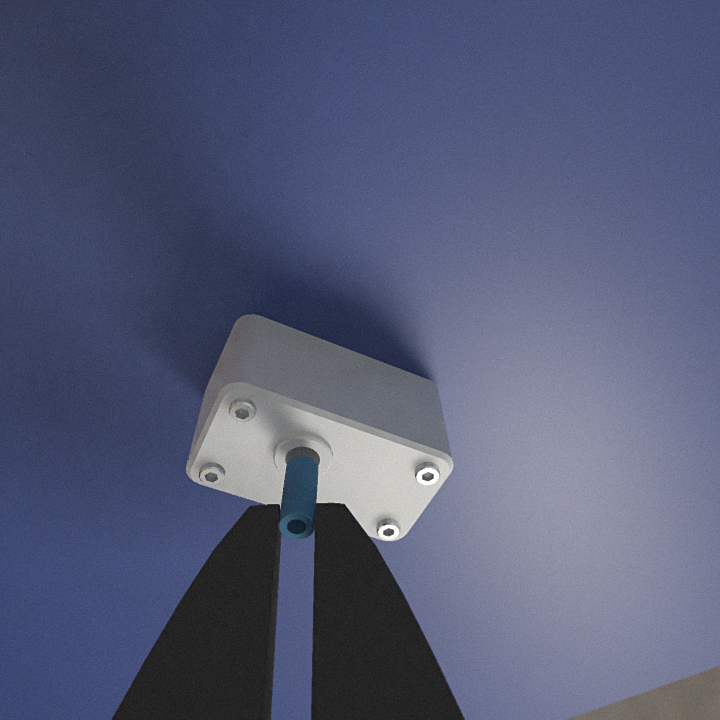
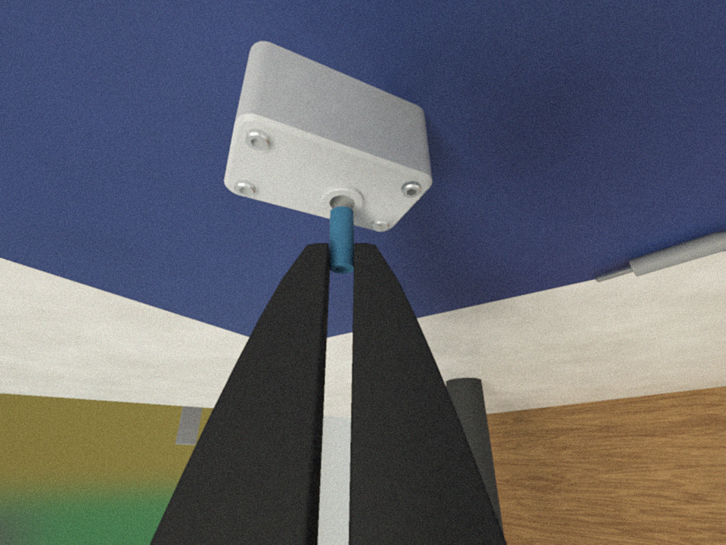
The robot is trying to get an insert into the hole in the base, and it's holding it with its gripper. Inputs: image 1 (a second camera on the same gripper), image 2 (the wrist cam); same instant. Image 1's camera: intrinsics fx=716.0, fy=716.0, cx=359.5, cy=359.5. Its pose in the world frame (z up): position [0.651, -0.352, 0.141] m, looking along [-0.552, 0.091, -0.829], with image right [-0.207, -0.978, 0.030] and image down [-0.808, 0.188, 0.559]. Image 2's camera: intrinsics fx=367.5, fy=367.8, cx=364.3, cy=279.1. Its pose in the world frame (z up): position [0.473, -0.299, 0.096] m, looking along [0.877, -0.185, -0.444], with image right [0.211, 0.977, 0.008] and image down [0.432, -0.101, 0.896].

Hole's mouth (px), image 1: (302, 459)
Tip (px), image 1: (302, 468)
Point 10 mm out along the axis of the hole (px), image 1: (300, 494)
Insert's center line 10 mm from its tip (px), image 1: (299, 500)
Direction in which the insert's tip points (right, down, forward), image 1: [-0.01, -0.48, 0.88]
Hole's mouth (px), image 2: (342, 203)
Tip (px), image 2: (341, 212)
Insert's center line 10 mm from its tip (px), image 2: (342, 244)
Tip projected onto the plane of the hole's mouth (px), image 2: (341, 204)
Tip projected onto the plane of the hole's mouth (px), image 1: (302, 458)
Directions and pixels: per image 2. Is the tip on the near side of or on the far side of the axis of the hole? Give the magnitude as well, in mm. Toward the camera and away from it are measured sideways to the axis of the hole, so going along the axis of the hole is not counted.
0.3 mm to the far side
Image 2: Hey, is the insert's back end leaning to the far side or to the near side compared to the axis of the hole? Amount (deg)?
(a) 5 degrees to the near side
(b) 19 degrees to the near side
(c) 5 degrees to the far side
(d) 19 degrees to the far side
c
